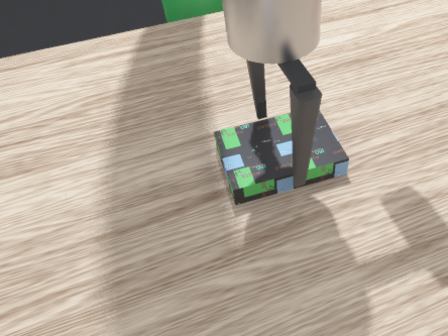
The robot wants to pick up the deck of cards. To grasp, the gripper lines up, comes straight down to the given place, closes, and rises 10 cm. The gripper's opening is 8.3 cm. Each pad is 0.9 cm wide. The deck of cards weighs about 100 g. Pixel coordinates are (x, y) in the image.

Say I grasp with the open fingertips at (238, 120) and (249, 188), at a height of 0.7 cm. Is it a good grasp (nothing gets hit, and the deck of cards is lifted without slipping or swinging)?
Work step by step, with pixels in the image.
Way in: a finger hits the deck of cards at (253, 177).
Answer: No
